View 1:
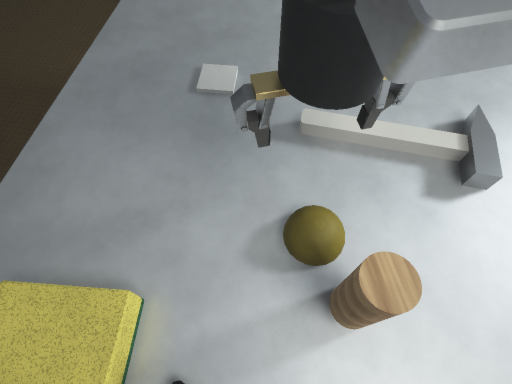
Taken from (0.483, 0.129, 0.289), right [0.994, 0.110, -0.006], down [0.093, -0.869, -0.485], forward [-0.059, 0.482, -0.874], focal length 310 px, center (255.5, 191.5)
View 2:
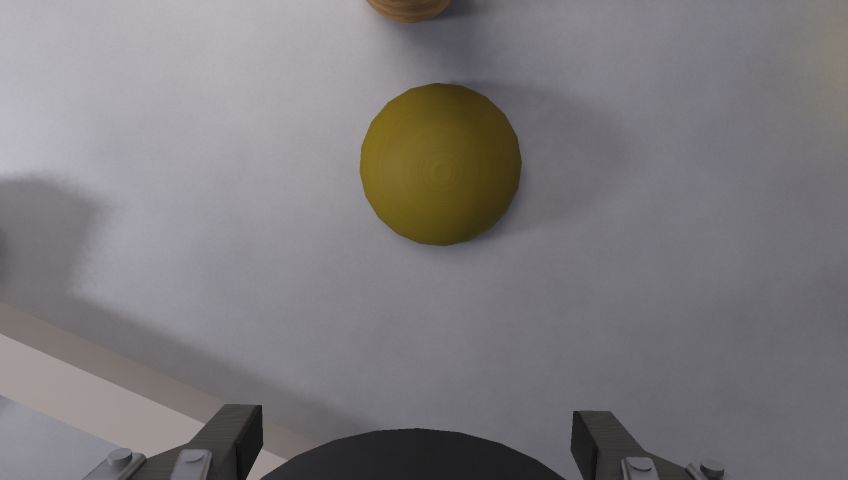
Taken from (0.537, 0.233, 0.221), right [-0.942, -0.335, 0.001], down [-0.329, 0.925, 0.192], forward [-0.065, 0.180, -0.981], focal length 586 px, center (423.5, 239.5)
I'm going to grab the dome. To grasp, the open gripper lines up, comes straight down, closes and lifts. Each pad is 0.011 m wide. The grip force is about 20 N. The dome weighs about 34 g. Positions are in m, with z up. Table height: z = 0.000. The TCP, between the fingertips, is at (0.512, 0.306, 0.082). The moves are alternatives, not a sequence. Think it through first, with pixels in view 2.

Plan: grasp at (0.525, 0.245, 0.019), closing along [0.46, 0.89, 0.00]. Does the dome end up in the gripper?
Open fingertips: (360, 246) and (532, 86)
Their height above the table: 0.019 m
Way in: clear.
The fingers overlap it by 0.011 m from their tips.
They meet a corner or a slope.
That's too steep for friction to hold.
Answer: No

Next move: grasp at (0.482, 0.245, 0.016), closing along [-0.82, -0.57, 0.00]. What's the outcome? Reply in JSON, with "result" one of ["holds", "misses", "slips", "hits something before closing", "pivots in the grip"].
Open fingertips: (448, 238) and (670, 181)
Their height above the table: 0.016 m
Way in: a finger hits the dome at (444, 228).
Answer: {"result": "hits something before closing"}
